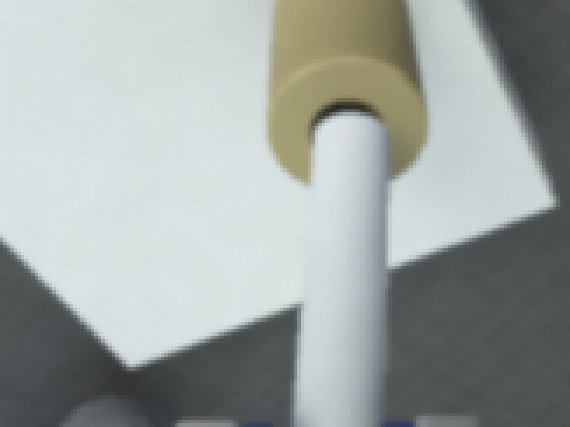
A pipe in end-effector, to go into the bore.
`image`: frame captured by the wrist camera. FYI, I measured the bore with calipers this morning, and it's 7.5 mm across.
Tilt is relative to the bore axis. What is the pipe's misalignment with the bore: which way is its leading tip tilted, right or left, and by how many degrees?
Right, 5 degrees
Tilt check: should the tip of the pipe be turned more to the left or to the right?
left
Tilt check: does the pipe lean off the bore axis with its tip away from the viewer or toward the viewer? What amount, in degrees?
Toward, 16°
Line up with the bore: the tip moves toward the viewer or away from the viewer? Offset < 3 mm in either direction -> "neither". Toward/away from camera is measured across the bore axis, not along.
neither
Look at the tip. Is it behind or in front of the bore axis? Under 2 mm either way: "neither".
neither
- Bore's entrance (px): (347, 131)
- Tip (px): (352, 138)
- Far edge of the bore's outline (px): (349, 162)
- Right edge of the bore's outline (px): (385, 128)
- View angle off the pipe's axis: 51°
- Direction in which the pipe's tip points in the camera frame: [0.06, -0.86, 0.51]
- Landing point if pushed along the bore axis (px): (351, 121)
